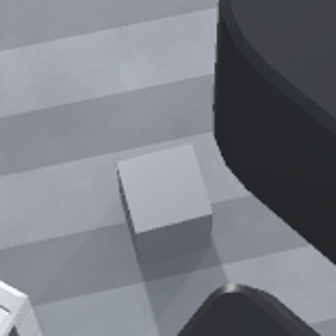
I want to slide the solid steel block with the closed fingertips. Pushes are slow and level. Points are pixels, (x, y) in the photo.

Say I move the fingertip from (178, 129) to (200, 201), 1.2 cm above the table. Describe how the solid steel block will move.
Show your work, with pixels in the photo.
In the photo, it goes mostly down.
The center of mass is at (164, 205). Projected to the push's height, it's at (164, 211).
The push's line passes right of the center of mass.
Pushing down, right of the center of mass, turns it clockwise.
Answer: It slides, and turns clockwise by about 50° (seen from above).
